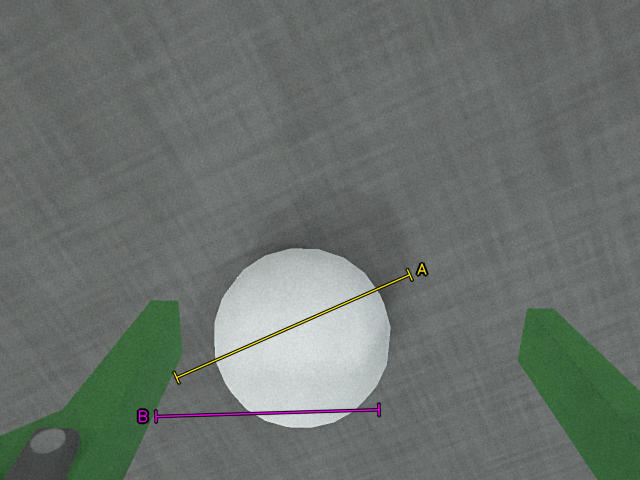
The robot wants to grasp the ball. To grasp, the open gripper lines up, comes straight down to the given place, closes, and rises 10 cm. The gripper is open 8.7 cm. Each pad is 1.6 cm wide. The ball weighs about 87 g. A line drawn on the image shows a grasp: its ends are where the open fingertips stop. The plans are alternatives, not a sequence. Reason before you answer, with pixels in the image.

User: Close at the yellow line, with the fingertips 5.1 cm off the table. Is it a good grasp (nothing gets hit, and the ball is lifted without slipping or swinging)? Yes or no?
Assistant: Open fingertips: (176, 377) and (409, 274)
Way in: clear.
The fingers overlap it by 1.3 cm from their tips.
They meet a corner or a slope.
That's too steep for friction to hold.
Answer: No

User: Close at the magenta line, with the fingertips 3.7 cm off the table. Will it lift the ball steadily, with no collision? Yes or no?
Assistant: Open fingertips: (156, 416) and (378, 409)
Way in: clear.
The fingers overlap it by 1.7 cm from their tips.
They only catch its edge, so the first finger pushes it aside.
Answer: No
